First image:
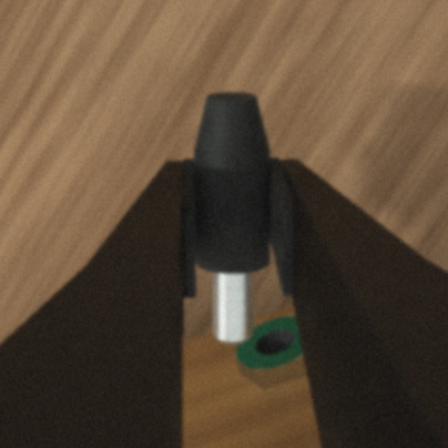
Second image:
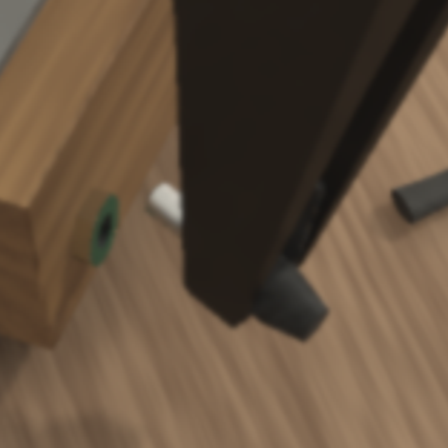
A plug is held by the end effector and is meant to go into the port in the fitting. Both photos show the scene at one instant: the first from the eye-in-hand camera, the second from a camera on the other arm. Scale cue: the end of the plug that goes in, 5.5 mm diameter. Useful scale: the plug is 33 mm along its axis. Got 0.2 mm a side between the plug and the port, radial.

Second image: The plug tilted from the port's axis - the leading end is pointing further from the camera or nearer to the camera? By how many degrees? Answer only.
Further, 4 degrees
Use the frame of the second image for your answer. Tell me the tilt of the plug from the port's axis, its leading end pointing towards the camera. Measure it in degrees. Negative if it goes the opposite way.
-4
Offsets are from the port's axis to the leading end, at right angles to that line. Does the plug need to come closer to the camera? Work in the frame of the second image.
No.
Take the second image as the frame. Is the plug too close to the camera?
Yes.
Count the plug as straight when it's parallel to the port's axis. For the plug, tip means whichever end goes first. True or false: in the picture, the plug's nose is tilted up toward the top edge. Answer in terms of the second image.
True
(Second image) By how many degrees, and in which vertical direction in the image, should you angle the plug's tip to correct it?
21° down
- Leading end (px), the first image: (233, 338)
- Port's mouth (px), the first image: (275, 342)
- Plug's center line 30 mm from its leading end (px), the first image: (231, 121)
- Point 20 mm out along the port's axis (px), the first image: (230, 224)
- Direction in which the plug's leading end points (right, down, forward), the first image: [0.01, 0.98, 0.19]
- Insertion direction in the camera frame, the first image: [0.32, 0.88, 0.35]
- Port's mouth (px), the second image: (104, 231)
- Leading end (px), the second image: (152, 195)
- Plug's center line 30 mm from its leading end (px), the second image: (299, 312)
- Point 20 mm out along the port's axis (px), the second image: (221, 266)
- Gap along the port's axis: 6.8 mm
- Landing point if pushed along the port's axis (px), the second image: (112, 183)
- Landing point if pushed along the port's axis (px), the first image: (249, 378)
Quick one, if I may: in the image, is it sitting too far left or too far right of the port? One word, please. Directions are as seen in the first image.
left
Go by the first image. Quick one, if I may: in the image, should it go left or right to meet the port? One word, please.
right
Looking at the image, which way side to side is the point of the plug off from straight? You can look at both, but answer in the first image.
Left
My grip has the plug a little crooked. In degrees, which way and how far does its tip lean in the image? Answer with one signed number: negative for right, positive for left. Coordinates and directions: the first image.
20°
